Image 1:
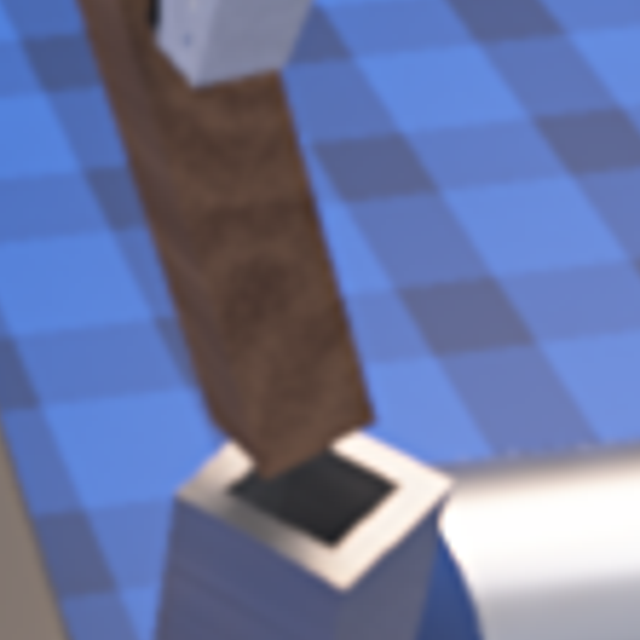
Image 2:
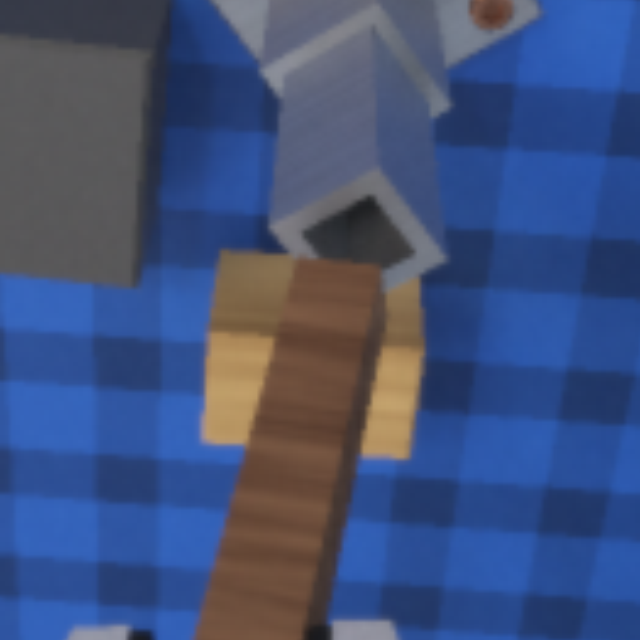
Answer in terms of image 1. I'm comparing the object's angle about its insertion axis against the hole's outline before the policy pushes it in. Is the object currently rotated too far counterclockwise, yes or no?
No.

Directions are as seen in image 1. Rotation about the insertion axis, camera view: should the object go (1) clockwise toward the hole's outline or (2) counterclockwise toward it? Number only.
2

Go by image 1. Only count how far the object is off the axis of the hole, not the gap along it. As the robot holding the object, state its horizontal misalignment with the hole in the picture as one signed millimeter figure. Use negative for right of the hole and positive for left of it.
+2.0 mm

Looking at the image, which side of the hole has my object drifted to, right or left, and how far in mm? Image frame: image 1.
Left, 2.0 mm

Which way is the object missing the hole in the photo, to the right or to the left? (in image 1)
It's missing it to the left.

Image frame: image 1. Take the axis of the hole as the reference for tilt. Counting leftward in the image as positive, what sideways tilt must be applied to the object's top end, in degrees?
-20.9°

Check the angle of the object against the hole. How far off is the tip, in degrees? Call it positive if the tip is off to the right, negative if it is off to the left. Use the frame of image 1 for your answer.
+20.9°

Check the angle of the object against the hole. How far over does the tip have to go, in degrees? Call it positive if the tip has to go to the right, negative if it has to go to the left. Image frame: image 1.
-20.9°
